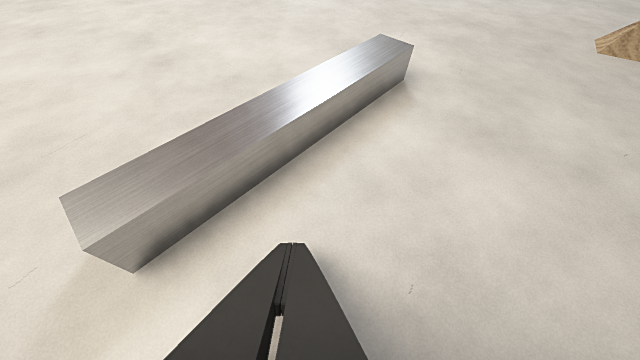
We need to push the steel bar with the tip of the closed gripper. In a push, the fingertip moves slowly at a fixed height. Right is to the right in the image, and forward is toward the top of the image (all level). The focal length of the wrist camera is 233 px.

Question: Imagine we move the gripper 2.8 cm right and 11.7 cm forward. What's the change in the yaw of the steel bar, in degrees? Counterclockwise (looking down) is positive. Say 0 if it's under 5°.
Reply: 10

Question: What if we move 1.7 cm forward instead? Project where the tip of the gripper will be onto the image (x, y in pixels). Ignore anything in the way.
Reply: [295, 210]

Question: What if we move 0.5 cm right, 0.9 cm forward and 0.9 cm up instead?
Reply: [304, 215]

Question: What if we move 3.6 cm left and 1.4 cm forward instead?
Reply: [211, 216]
